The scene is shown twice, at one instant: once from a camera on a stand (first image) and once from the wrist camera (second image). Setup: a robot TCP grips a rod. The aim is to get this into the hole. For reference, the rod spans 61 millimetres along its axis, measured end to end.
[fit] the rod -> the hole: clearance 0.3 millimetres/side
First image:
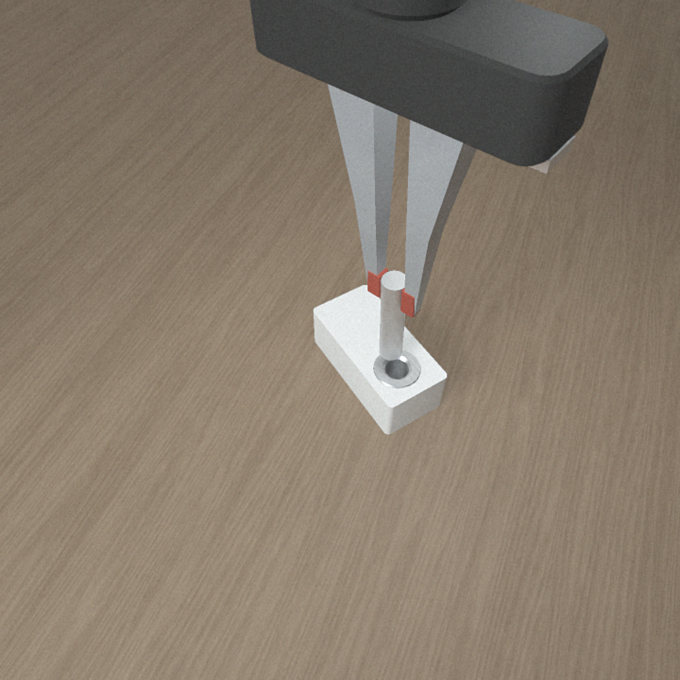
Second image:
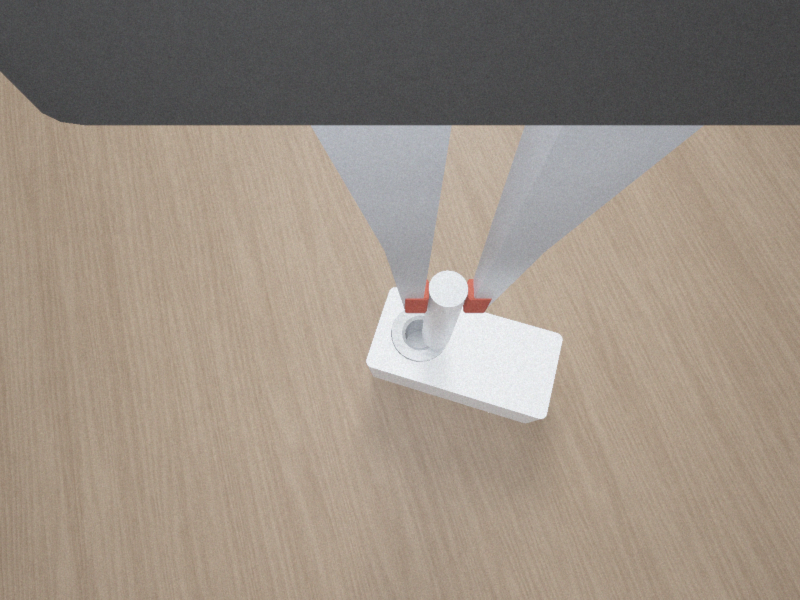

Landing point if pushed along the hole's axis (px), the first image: [389, 357]
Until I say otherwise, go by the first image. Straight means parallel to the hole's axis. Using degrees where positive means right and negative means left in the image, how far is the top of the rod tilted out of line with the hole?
-2°
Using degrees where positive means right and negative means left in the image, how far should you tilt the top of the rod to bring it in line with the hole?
2°
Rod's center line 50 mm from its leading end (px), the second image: [445, 298]
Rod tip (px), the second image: [436, 334]
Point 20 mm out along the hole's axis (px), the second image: [420, 321]
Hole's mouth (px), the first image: [397, 367]
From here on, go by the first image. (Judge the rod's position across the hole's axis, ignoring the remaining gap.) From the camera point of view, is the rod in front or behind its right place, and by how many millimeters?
Behind, 6 mm
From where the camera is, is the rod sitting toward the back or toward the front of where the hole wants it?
back
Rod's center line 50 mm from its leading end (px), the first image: [393, 294]
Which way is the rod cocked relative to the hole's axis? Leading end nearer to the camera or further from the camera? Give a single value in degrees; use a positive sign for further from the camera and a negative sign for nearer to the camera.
0
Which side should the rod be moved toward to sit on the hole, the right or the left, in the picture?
right
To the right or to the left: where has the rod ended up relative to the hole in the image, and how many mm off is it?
To the left, 5 mm
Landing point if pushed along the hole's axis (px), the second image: [435, 338]
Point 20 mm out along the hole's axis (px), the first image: [399, 347]
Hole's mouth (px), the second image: [419, 332]
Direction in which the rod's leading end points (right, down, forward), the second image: [0.00, 0.33, 0.94]
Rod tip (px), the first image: [390, 350]
